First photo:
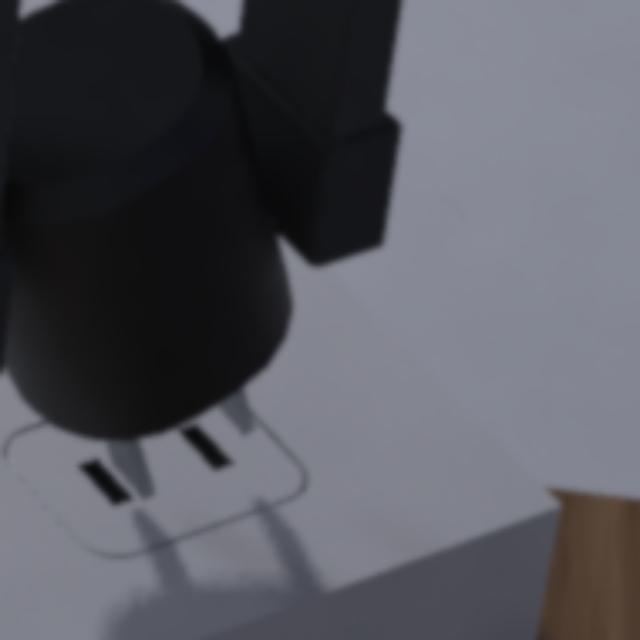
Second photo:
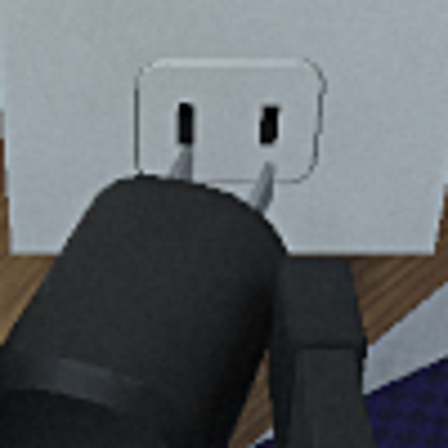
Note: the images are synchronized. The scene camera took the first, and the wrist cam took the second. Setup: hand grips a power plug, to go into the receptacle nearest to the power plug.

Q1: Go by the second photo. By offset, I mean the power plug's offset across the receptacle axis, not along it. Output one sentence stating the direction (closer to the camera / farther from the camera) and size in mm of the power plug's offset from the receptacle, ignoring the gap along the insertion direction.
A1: The power plug is 4.4 mm farther from the camera.
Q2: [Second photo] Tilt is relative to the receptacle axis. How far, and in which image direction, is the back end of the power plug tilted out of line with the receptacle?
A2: 20° to the left
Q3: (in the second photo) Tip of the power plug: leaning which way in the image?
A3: Right
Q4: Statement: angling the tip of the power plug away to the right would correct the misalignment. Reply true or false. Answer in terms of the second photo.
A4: false
